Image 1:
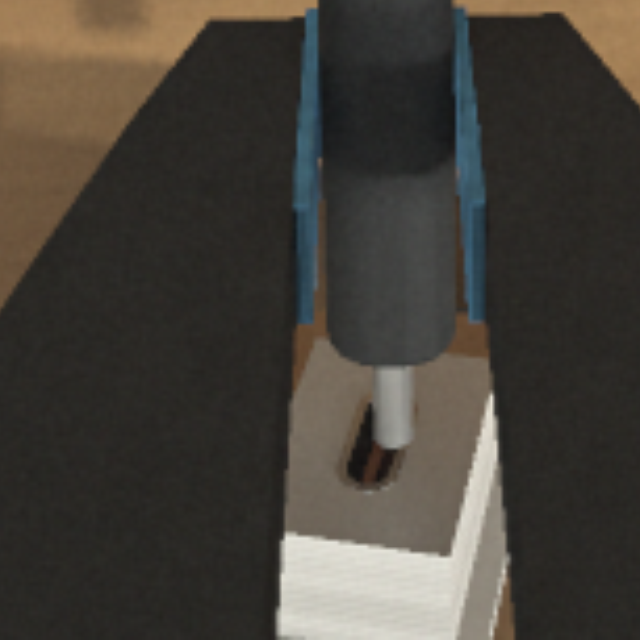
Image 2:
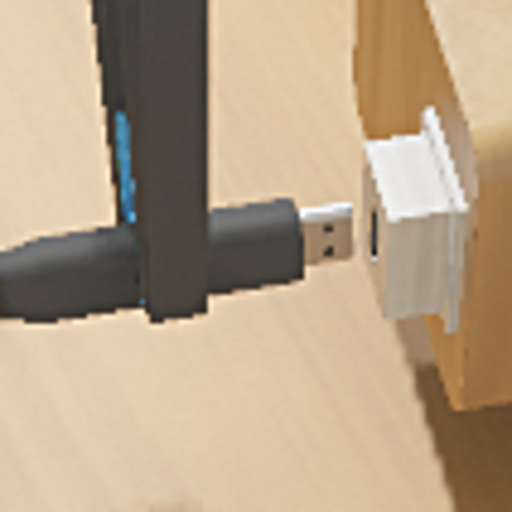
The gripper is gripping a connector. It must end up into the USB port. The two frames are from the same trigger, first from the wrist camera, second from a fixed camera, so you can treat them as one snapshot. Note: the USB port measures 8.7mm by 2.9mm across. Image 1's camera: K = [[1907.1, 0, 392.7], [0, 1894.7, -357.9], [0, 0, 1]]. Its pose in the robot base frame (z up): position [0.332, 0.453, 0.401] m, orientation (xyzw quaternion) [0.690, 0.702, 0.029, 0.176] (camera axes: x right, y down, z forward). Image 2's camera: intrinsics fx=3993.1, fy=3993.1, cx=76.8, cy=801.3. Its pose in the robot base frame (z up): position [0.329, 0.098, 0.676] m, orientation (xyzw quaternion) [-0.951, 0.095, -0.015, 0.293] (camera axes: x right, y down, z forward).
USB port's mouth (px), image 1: [378, 438]
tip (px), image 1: [392, 407]
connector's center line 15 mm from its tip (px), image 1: [389, 211]
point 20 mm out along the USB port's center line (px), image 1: [373, 176]
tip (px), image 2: [351, 230]
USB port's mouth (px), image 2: [374, 233]
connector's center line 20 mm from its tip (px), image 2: [196, 255]
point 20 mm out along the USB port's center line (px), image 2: [219, 258]
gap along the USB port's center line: 2.6 mm
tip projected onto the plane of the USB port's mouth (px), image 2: [372, 226]
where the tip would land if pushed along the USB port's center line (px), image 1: [393, 441]

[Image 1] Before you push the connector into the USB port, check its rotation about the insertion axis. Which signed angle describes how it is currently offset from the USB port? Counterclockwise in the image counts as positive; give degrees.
+12.5°

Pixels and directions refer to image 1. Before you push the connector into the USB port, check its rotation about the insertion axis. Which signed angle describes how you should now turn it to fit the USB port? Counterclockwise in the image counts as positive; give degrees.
-12.5°

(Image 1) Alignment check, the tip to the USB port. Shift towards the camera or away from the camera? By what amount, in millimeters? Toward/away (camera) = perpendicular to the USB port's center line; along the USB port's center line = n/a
0.2 mm away

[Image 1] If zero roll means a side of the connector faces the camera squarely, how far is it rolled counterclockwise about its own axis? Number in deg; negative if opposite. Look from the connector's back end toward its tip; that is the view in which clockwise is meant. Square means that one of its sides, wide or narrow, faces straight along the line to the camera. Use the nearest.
0.0

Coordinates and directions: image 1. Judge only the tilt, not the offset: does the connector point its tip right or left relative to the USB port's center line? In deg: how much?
0.0 deg

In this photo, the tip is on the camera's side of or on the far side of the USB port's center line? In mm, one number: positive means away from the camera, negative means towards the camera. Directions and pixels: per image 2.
+0.7

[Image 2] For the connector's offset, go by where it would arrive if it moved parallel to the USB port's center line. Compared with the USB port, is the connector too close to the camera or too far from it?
Too far
